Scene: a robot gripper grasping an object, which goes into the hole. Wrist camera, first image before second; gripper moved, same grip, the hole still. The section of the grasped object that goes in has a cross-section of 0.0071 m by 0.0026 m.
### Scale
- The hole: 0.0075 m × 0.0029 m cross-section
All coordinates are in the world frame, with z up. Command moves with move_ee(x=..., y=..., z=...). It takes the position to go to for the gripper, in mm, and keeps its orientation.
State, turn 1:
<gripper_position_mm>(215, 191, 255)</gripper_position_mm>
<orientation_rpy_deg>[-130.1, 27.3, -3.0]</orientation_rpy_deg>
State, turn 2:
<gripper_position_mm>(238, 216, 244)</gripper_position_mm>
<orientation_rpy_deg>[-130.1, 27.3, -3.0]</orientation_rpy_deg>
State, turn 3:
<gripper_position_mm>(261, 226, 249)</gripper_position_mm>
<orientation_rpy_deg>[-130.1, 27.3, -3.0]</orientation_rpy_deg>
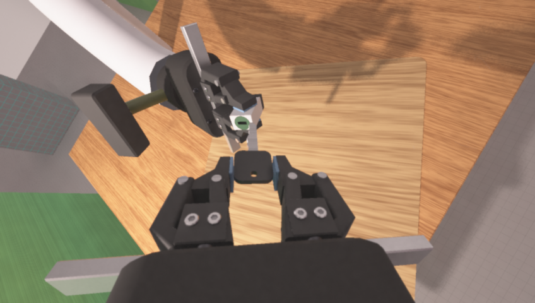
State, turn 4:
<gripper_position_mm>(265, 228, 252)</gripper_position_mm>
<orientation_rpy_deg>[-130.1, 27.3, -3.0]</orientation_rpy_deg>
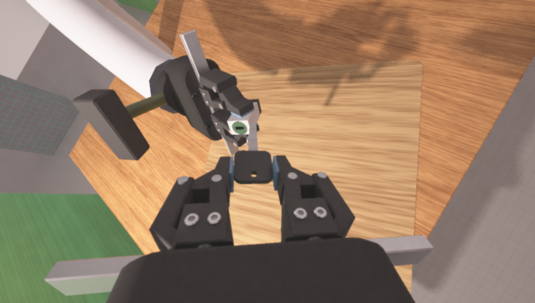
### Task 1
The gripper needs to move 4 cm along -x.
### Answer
move_ee(x=225, y=228, z=252)
